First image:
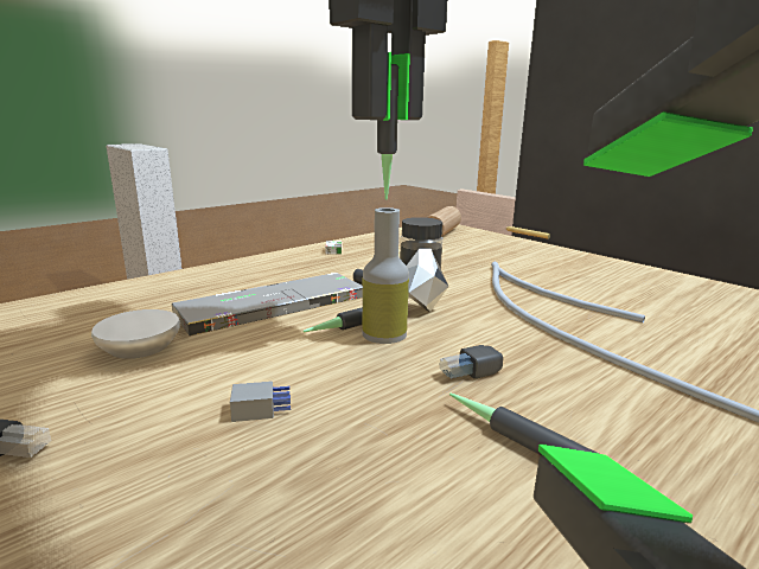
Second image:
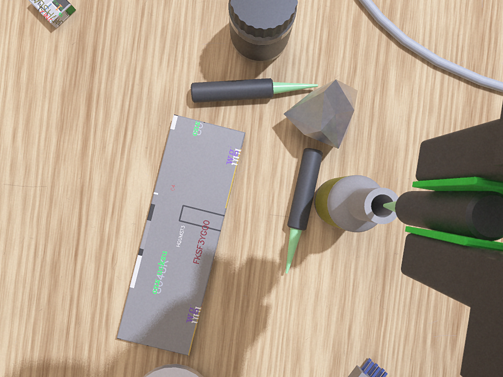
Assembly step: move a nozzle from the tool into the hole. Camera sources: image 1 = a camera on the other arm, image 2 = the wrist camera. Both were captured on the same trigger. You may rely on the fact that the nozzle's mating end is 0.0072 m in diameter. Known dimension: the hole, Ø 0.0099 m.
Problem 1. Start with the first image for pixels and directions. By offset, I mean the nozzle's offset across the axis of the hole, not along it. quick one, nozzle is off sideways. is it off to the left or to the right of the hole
to the left
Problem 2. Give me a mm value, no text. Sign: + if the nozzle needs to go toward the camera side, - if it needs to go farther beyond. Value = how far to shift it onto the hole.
1.0
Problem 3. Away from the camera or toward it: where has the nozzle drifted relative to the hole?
Away from it
